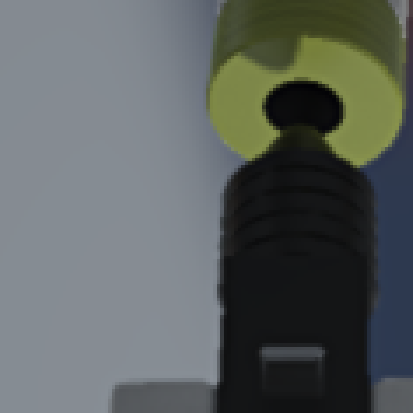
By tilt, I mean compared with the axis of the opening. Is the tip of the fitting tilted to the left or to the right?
The tip is tilted to the left.
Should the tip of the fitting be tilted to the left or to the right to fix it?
The tip should be tilted to the right.
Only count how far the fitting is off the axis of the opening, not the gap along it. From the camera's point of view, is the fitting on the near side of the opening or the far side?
The near side.
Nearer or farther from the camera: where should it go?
farther
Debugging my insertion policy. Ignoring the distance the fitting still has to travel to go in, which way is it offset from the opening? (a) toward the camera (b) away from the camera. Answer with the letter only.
a
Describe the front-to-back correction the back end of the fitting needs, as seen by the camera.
Leaning away from the camera
